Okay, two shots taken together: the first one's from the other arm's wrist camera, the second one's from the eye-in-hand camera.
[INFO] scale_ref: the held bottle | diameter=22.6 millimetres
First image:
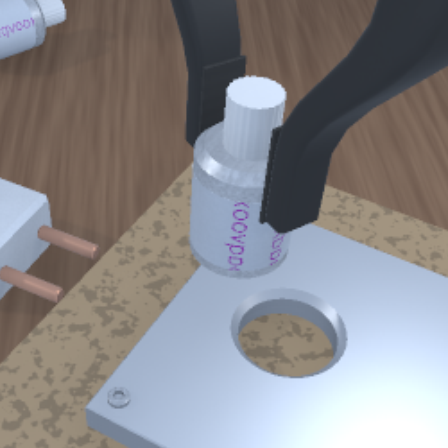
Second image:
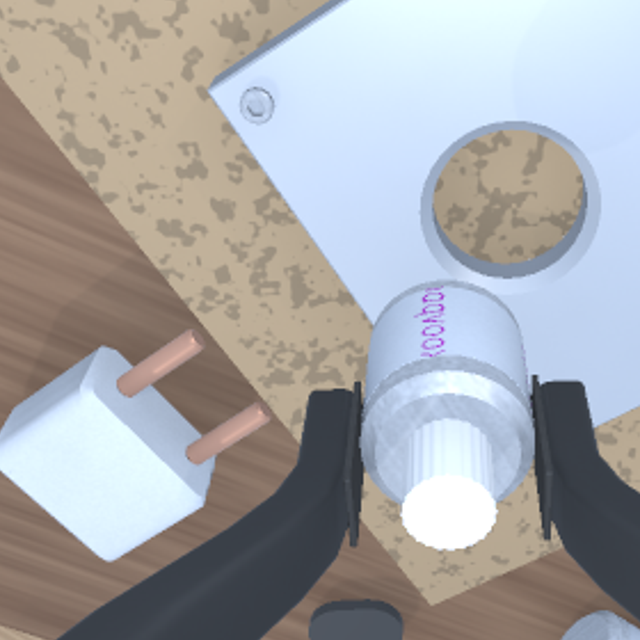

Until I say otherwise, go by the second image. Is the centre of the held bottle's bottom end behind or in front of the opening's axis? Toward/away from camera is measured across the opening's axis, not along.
behind

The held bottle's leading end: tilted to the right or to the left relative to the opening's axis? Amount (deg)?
0°

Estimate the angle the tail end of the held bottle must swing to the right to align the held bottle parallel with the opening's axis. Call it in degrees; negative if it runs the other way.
0
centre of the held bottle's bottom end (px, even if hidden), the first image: [238, 249]
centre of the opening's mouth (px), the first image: [288, 330]
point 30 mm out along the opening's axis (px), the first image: [307, 243]
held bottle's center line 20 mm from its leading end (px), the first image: [246, 180]
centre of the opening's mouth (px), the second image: [510, 212]
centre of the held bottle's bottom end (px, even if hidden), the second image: [446, 343]
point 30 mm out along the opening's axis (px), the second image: [522, 295]
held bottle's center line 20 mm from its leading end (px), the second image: [447, 415]
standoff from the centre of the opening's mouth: 24.0 mm
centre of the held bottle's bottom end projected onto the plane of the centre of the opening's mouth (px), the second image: [444, 274]
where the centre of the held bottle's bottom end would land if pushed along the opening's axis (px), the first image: [229, 317]
